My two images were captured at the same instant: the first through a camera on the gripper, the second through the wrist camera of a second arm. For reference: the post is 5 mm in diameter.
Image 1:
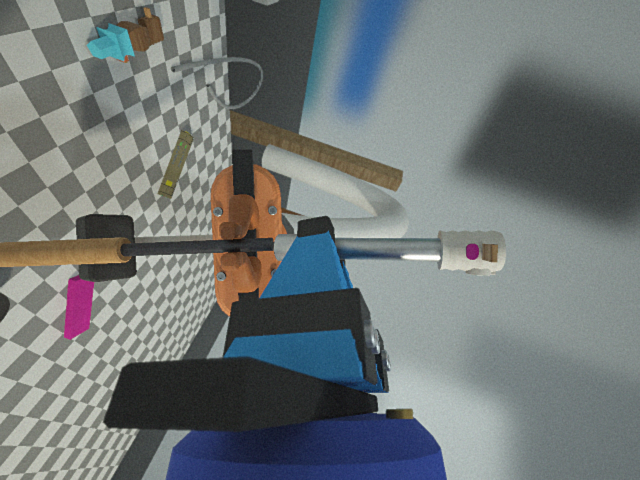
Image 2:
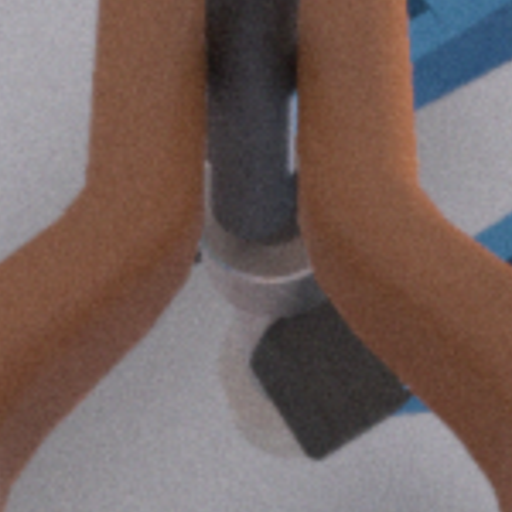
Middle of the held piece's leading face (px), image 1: (279, 247)
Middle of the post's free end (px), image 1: (272, 244)
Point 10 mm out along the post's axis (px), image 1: (299, 243)
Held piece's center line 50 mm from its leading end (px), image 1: (423, 249)
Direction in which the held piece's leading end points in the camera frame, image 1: [-0.96, -0.01, 0.28]
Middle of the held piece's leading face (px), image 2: (270, 203)
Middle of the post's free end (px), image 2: (250, 202)
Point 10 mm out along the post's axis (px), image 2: (250, 277)
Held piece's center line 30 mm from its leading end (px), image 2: (282, 305)
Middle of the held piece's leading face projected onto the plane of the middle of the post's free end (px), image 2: (271, 182)
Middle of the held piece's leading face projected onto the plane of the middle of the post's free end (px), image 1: (271, 247)
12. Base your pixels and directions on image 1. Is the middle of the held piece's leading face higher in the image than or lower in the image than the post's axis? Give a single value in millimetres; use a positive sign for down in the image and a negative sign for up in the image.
1.3
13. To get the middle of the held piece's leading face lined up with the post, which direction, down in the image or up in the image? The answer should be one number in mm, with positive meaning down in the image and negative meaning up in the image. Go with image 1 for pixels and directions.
-1.3
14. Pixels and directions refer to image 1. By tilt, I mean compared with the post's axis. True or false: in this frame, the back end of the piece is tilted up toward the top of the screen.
False
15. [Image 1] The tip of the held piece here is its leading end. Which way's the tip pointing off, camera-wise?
Away from the camera.
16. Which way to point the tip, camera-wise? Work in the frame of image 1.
Toward the camera.
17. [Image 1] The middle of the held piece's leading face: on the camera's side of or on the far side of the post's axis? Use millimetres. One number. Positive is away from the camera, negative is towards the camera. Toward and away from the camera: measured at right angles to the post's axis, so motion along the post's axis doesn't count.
-1.4
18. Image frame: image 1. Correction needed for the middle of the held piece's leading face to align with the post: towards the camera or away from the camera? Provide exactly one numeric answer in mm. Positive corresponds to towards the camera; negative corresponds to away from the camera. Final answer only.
-1.4
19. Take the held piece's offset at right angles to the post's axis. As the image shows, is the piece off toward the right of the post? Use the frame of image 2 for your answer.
Yes
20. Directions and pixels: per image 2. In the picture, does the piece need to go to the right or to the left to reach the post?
It needs to go to the left.
